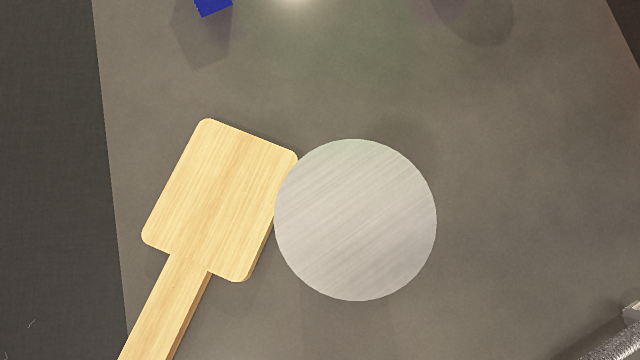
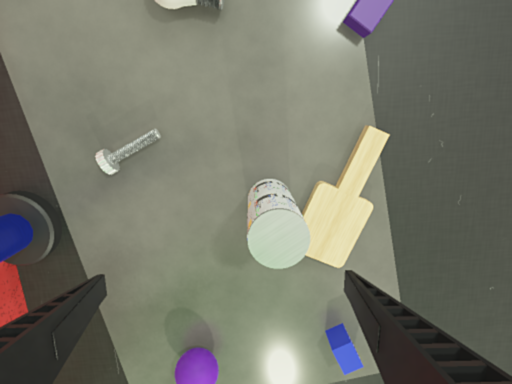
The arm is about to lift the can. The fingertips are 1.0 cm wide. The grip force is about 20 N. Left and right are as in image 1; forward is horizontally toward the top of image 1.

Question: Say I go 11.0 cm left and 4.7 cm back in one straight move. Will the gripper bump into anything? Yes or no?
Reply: No
